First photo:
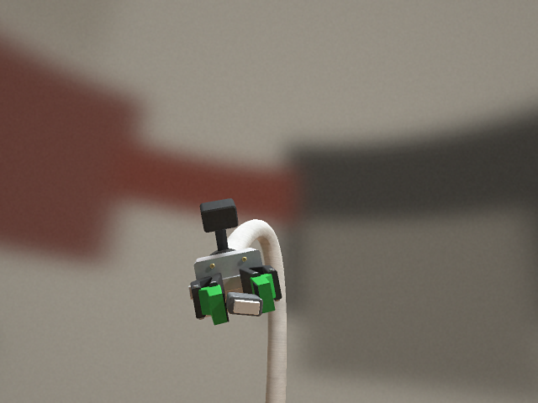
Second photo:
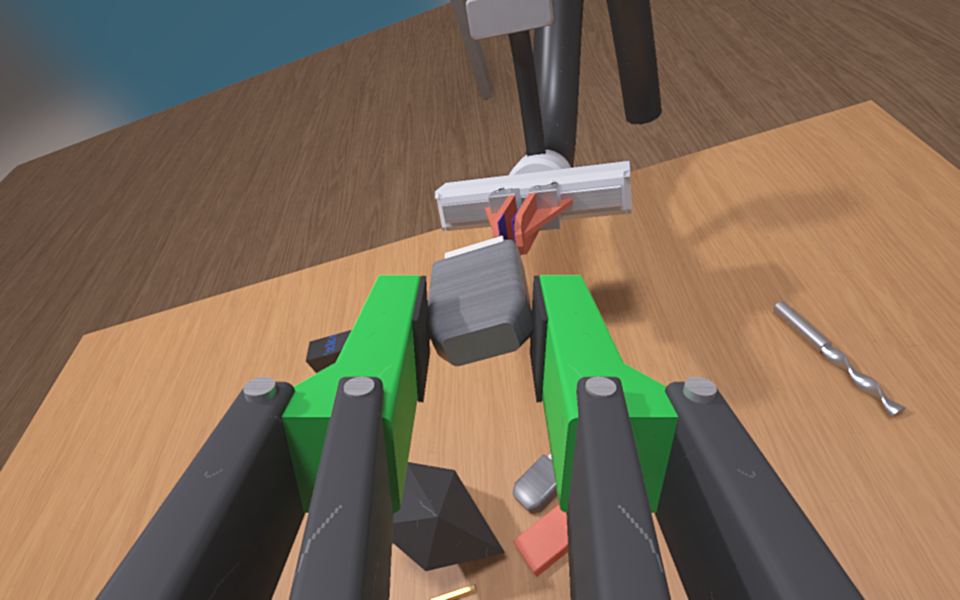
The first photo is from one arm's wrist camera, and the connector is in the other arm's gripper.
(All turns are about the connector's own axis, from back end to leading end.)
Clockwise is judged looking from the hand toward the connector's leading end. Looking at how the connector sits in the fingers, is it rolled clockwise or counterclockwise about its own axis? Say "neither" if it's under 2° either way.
counterclockwise
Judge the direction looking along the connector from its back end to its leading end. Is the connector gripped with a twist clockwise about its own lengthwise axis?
no
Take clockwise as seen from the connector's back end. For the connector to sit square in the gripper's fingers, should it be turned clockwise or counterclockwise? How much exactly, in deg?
18.2° clockwise
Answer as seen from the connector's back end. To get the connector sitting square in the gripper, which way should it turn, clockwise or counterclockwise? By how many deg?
18.2° clockwise
